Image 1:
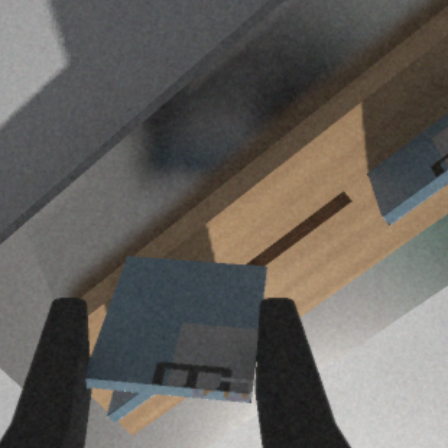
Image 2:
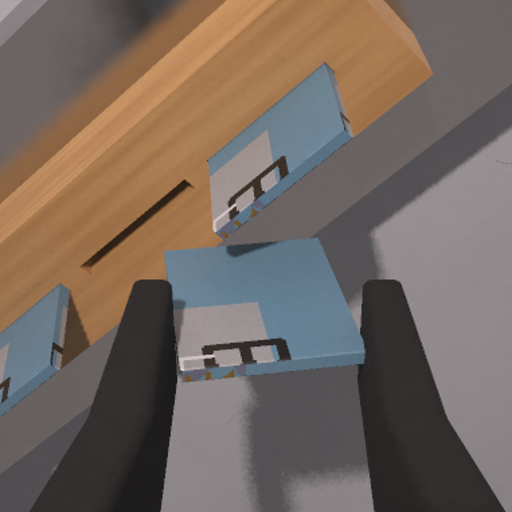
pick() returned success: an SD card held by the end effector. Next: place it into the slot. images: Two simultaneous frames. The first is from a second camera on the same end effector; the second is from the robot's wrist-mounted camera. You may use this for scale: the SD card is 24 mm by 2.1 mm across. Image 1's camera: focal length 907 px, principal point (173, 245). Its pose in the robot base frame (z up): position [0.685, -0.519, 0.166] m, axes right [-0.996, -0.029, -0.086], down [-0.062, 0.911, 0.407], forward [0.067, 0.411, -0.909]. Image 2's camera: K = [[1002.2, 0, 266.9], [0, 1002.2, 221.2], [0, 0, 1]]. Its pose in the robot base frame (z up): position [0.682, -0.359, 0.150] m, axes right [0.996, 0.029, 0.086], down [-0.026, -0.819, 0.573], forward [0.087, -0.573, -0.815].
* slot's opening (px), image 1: (293, 237)
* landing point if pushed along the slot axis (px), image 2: (237, 214)
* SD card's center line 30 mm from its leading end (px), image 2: (272, 358)
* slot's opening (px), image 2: (136, 228)

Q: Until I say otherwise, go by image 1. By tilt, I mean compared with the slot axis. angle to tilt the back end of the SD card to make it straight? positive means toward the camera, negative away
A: +9°

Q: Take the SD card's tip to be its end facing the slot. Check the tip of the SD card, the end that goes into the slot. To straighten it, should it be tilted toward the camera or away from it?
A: Away from it

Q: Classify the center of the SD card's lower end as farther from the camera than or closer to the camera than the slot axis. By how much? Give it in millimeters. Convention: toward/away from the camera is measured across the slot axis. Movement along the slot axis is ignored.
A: farther, 2 mm

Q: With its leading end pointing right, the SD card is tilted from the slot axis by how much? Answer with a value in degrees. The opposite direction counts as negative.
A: 4

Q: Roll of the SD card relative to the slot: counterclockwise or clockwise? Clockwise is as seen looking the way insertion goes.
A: clockwise

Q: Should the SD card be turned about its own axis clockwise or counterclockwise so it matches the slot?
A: counterclockwise
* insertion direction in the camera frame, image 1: [0.09, -0.41, 0.91]
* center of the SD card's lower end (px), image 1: (196, 265)
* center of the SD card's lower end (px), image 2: (241, 249)
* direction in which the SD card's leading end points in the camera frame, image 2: [-0.16, -0.44, 0.88]
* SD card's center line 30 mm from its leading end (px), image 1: (168, 381)
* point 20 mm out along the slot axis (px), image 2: (133, 307)
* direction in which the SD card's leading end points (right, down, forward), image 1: [0.16, -0.53, 0.83]
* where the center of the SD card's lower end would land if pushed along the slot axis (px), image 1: (200, 242)
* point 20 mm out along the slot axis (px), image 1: (297, 287)
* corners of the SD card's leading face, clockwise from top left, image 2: (163, 250), (317, 237), (317, 249), (164, 262)
